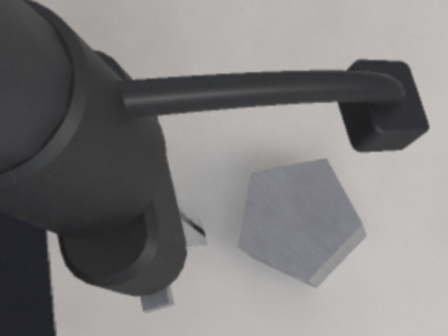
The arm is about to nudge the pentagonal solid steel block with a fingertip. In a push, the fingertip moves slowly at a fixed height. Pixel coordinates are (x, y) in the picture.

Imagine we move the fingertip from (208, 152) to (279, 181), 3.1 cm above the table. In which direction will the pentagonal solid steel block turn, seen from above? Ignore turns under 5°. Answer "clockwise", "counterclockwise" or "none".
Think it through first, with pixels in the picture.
In the picture, it goes mostly right.
The center of mass is at (301, 222). Projected to the push's height, it's at (298, 218).
The push's line passes above the center of mass.
Pushing right, above the center of mass, turns it clockwise.
Answer: clockwise
